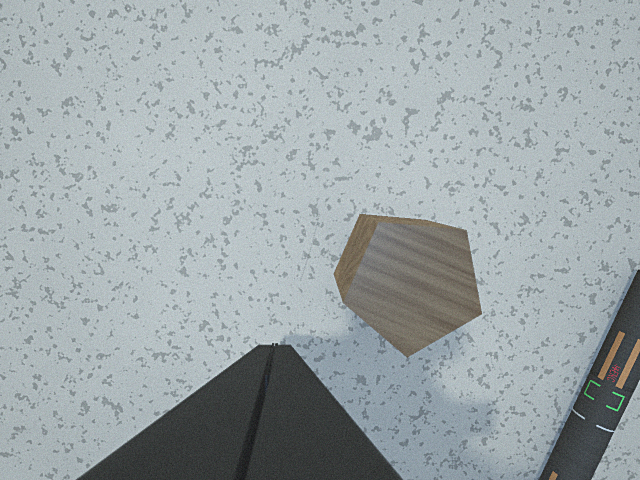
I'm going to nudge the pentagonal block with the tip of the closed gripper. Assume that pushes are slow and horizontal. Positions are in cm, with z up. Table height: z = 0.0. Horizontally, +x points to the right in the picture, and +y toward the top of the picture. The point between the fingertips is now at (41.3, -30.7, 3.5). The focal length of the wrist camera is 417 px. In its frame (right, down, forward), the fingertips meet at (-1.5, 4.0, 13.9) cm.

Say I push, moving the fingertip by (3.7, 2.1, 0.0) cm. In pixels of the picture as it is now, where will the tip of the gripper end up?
(387, 296)

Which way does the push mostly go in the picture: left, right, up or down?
right

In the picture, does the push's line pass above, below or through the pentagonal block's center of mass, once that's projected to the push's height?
Through it

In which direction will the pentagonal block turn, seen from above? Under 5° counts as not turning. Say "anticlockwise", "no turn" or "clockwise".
no turn

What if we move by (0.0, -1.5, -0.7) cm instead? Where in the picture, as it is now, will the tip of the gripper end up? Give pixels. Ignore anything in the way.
(276, 393)
